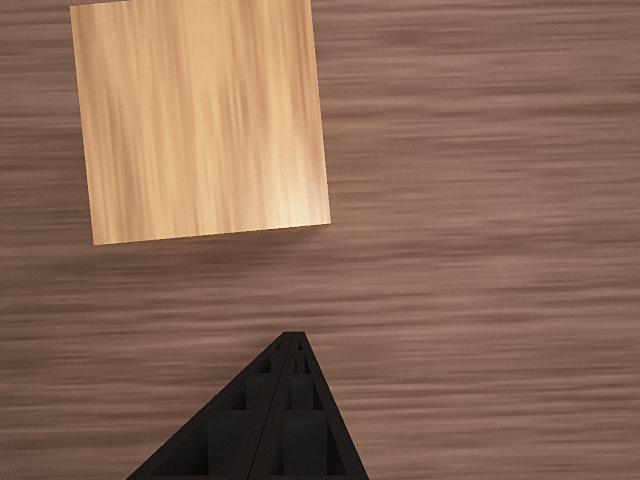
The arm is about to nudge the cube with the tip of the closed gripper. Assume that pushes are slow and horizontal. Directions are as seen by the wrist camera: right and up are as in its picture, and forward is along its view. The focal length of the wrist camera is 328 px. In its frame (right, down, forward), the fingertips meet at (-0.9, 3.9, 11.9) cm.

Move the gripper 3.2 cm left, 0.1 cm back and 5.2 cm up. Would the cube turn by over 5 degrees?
Yes
